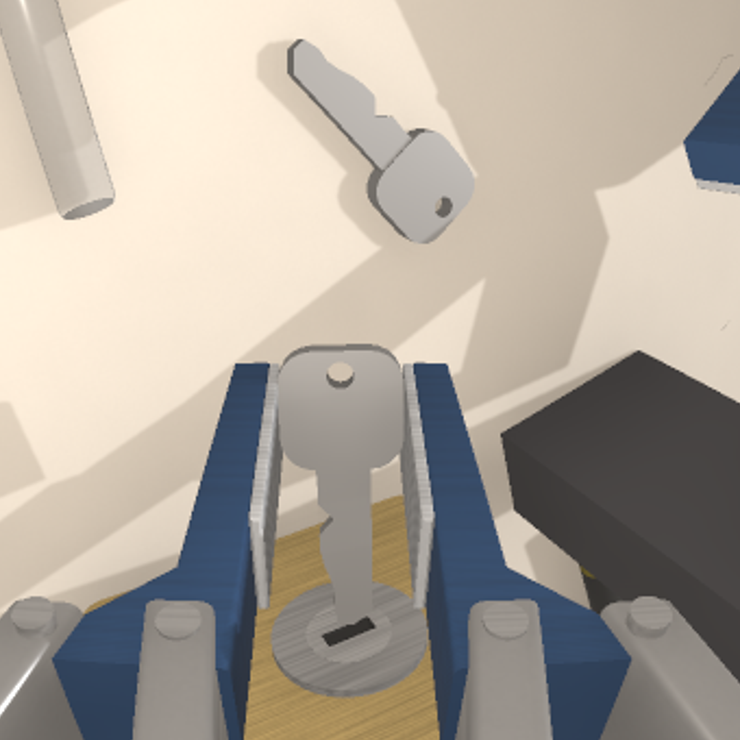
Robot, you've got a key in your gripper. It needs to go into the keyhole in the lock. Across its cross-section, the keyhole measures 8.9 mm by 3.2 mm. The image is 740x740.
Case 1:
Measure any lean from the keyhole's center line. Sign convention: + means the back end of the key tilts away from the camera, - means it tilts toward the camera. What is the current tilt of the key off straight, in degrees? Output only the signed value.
+10
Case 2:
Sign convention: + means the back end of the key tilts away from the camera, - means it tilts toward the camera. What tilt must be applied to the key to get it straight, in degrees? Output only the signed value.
-10
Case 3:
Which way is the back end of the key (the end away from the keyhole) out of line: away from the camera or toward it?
Away from the camera
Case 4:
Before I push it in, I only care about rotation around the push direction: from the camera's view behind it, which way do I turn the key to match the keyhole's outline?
Counterclockwise
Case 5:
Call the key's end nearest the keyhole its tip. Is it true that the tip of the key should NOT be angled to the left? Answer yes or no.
yes
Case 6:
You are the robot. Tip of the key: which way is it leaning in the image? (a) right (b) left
b
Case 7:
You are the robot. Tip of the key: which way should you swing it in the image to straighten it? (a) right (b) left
a
